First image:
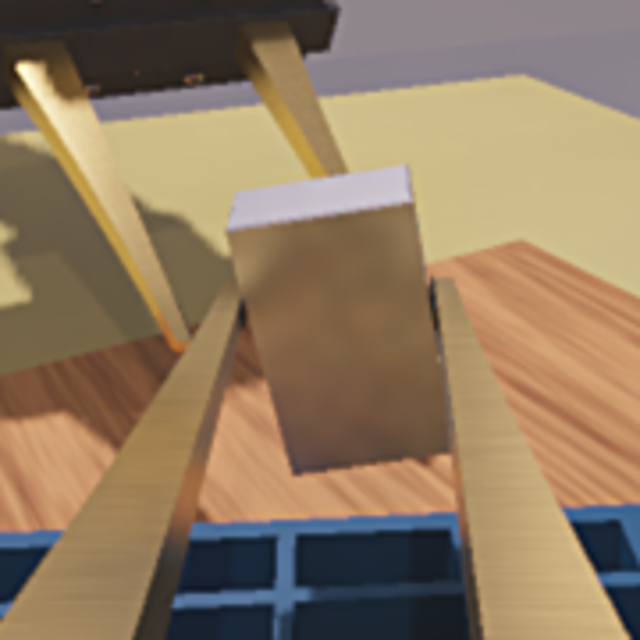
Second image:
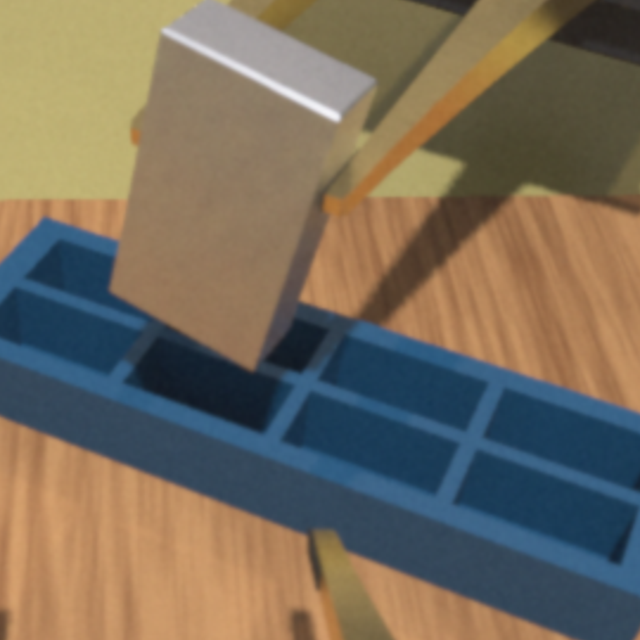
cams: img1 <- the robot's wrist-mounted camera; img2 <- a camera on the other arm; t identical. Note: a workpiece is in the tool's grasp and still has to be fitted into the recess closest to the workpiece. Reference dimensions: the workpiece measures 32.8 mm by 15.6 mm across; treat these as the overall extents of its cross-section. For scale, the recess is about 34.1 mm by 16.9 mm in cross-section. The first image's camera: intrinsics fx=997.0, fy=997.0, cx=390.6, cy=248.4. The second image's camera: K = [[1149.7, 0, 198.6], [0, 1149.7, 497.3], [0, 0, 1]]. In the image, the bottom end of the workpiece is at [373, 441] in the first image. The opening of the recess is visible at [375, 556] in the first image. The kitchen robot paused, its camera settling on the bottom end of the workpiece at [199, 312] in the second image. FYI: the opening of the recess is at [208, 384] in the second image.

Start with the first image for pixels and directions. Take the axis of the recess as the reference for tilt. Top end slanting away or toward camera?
toward
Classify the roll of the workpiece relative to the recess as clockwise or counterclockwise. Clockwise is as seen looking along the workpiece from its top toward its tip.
clockwise
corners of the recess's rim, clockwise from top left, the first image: [294, 534], [451, 527], [461, 580], [293, 589]
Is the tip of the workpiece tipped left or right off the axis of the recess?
right
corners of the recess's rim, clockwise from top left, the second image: [157, 336], [295, 385], [264, 435], [121, 383]
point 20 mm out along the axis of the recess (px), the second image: [211, 314]
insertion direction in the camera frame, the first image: [0.00, 0.92, 0.39]
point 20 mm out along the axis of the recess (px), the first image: [375, 477]
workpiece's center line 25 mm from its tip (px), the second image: [227, 210]
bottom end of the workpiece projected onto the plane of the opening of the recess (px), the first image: [374, 539]
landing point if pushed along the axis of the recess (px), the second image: [197, 400]
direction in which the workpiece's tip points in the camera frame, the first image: [0.16, 0.87, 0.46]
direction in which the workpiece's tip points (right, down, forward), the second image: [-0.21, 0.62, 0.76]
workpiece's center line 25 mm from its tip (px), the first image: [351, 340]
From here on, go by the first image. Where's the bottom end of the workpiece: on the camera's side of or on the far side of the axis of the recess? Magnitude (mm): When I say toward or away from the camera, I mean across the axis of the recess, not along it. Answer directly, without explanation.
5.5 mm to the far side
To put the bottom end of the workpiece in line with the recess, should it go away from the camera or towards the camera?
towards
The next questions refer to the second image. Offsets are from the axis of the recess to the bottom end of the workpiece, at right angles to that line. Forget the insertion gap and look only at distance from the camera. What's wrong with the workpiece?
Too close to the camera.
